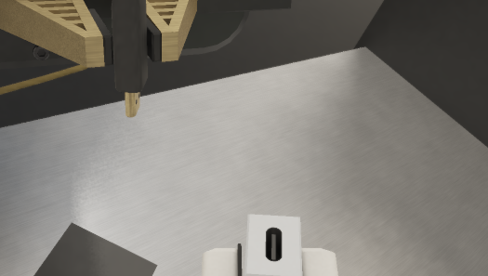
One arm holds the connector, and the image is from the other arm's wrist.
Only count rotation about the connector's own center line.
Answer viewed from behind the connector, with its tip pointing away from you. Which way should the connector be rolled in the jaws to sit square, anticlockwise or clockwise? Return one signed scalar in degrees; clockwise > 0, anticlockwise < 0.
-22.9
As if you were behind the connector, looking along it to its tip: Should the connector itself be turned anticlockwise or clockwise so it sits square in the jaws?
anticlockwise
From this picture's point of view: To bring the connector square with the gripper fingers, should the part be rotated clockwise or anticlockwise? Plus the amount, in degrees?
22.9° anticlockwise
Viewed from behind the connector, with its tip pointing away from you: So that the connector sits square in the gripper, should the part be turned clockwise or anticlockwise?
anticlockwise
